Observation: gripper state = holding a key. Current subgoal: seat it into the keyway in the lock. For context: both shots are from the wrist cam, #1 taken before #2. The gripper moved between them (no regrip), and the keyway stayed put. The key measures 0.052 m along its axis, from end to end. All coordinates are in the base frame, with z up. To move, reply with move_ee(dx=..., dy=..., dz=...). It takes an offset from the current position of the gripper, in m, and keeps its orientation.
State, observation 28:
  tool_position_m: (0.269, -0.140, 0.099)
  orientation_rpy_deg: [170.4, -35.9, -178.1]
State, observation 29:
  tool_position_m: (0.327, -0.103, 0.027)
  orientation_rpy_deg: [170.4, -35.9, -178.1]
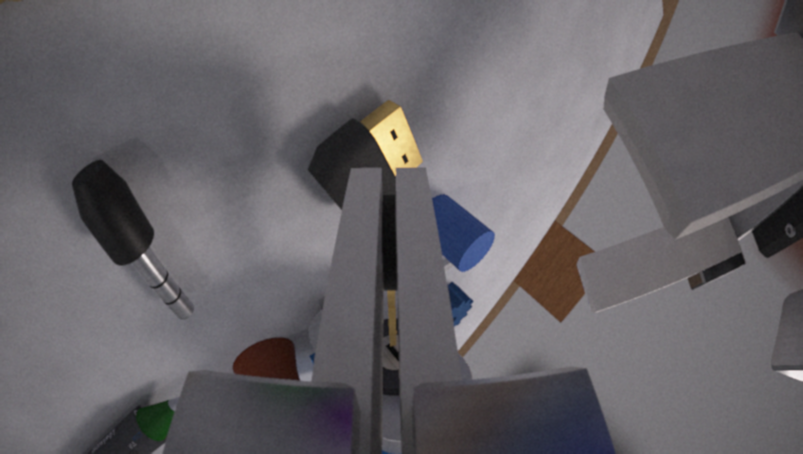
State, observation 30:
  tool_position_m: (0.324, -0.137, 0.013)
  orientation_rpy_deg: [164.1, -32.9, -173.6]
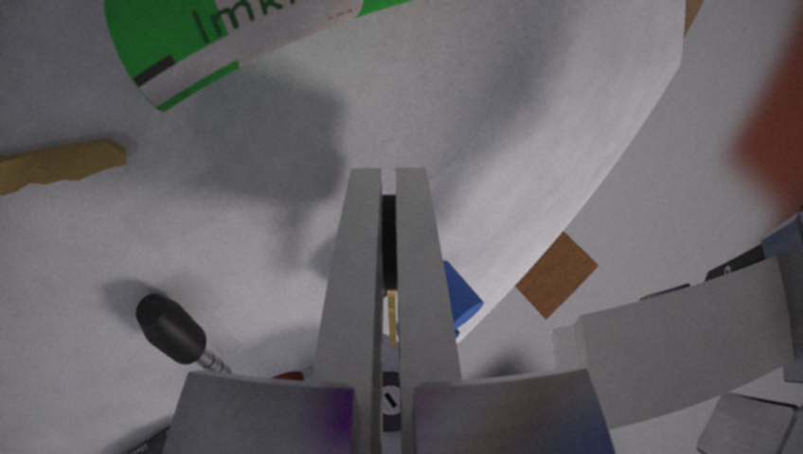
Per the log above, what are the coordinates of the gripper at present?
(0.324, -0.137, 0.013)
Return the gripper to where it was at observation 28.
move_ee(dx=-0.055, dy=-0.003, dz=0.086)
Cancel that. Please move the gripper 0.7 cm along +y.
move_ee(dx=0.000, dy=0.007, dz=0.000)
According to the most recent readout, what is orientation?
[164.1, -32.9, -173.6]
